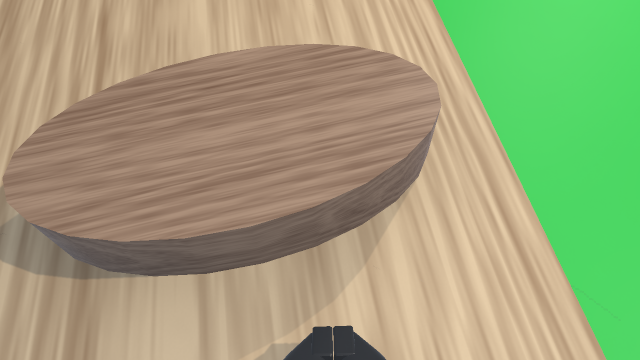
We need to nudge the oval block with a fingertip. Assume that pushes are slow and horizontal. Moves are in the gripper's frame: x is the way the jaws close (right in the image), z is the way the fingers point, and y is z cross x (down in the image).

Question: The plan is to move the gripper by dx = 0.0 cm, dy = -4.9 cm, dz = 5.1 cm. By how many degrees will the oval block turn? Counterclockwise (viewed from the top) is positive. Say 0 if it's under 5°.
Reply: 22

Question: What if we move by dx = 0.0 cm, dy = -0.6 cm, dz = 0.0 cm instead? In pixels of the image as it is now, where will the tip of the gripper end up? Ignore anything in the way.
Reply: (332, 326)
